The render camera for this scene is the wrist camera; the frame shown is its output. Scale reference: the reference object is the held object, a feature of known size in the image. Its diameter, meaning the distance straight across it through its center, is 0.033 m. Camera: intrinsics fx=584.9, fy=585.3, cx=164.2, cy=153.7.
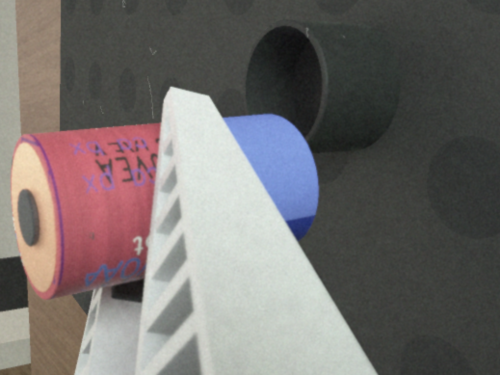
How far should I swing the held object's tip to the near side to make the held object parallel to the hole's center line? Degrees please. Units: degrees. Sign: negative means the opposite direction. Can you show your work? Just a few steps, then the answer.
If it were straight, the held object would be seen about 53° from end-on
It's seen about 52° from end-on
Its rear end leans 53 - 52 = 1° to the near side, so its tip points to the far side
Answer: 1
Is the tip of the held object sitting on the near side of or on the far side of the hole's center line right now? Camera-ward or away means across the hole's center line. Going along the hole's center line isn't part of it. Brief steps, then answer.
Tip at x=272, y=180, hole at x=280, y=88
Gap along the axis ≈ 12.0 mm
Pushed straight in, it lands at x=310, y=177
Its miss has a component of 26.8 px to the near side
Scale that way ≈ 2.43 px/mm
Offset = 26.8 / 2.43 = 11.0 mm
Answer: near side
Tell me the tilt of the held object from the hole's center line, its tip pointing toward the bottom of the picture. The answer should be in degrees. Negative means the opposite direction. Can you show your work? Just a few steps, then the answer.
Tip at x=272, y=180
50 mm back along its center line: x=83, y=209
If it were straight, that would be at x=79, y=197
The difference has a component of 11.4 px toward the bottom of the picture
At about 4.77 px/mm, that's 11.4 / 4.77 = 2.4 mm
Its rear end leans asin(2.4 / 50) = 3° that way, so its tip points toward the top of the picture
Answer: -3
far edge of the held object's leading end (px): x=233, y=177
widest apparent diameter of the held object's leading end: 133 px
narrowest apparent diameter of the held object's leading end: 84 px
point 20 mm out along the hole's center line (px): x=217, y=88
